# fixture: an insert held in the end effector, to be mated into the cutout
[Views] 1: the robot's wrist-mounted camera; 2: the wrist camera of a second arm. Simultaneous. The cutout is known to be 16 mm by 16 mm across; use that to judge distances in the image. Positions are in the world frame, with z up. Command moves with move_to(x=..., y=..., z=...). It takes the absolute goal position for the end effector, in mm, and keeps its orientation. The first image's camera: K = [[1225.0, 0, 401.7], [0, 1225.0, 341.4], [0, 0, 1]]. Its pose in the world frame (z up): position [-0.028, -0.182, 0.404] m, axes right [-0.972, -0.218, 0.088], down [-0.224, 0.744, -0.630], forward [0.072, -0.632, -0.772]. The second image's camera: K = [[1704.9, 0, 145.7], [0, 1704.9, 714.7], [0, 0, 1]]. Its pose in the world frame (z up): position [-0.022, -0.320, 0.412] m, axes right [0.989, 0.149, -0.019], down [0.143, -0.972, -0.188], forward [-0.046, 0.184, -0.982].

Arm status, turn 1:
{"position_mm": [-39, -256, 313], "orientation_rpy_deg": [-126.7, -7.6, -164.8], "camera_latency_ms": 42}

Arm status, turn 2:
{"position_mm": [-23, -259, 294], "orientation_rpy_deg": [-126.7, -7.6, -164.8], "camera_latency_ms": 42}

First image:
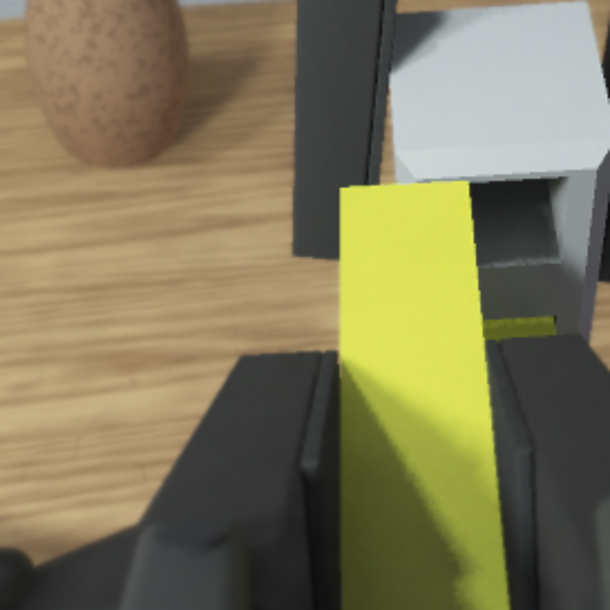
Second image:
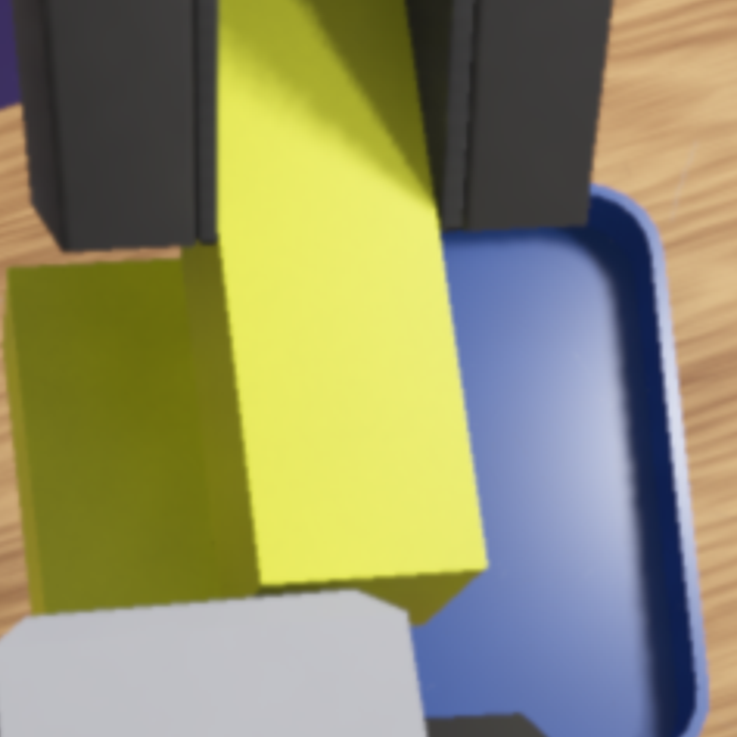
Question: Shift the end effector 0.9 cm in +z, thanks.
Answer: move_to(x=-23, y=-259, z=303)
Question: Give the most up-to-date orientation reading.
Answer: [-126.7, -7.6, -164.8]
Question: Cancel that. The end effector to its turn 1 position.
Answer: move_to(x=-39, y=-256, z=313)
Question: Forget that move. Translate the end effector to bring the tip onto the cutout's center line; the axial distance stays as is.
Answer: move_to(x=-35, y=-262, z=294)
